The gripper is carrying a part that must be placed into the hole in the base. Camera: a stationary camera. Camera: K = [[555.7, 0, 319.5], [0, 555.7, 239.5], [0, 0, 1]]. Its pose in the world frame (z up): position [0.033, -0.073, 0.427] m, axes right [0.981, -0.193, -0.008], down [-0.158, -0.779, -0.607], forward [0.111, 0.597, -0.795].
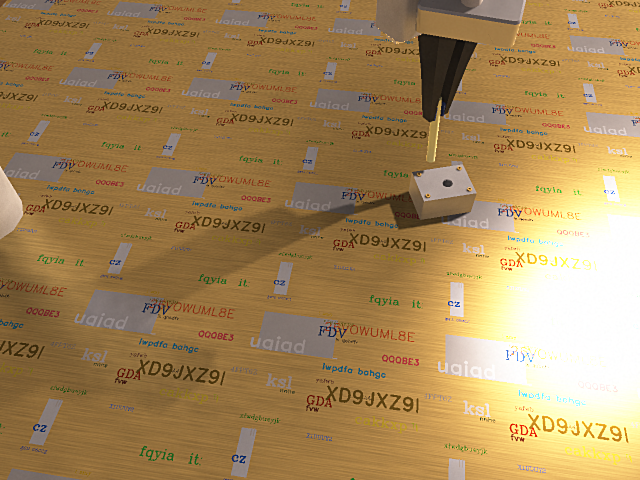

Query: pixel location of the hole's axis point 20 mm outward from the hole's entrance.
(451, 168)
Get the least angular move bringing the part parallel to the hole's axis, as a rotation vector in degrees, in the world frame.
[5, 2, 0]
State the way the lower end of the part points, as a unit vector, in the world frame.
[0.04, -0.09, -1.00]
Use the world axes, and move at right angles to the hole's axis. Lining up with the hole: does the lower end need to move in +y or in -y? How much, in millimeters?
23 mm -y
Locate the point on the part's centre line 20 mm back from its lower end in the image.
(432, 144)
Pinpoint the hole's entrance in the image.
(447, 183)
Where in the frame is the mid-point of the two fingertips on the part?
(434, 116)
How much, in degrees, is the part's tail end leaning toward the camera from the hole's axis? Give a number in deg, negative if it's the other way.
-3.3
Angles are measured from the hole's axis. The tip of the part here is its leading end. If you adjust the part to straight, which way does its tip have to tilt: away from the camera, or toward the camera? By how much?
Away from the camera, 3.3 degrees
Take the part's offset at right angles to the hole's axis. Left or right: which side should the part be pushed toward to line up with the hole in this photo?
right
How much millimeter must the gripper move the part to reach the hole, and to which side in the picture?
21 mm to the right
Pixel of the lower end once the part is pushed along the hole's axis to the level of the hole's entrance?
(428, 167)
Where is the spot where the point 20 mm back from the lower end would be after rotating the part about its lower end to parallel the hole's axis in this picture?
(433, 145)
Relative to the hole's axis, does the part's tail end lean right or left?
Left
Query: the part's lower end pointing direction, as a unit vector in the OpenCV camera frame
[0.06, 0.66, 0.74]
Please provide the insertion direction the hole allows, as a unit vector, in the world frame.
[0.00, 0.00, -1.00]
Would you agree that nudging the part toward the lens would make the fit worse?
No
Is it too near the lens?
No
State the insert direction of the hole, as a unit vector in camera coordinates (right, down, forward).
[0.01, 0.61, 0.79]
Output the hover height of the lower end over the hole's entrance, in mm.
10
